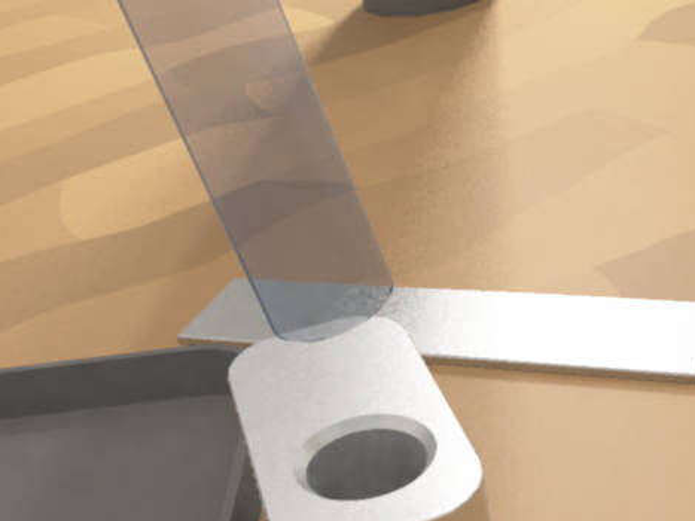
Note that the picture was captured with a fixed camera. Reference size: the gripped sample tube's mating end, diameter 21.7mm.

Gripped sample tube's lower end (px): (334,309)
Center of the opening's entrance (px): (364,455)
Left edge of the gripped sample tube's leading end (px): (280,330)
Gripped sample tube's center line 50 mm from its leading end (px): (210,26)
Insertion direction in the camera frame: [0.15, 0.85, 0.51]
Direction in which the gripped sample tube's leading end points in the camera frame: [0.33, 0.81, 0.48]
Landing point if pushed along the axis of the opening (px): (365,455)
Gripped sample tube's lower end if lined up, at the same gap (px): (333,308)

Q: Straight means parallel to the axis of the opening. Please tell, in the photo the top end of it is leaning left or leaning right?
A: left

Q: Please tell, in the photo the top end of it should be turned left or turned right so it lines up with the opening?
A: right

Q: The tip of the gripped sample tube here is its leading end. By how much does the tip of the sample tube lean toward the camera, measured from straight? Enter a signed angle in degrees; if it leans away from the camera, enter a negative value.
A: 2°

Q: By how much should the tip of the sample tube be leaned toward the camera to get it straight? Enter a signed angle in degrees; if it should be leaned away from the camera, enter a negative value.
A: -2°

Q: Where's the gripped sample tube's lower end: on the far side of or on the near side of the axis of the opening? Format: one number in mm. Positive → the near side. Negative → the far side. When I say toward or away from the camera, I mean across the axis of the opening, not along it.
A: +0.2

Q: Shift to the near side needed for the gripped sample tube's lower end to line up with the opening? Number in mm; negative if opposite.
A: -0.2
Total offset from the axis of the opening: 0.2 mm
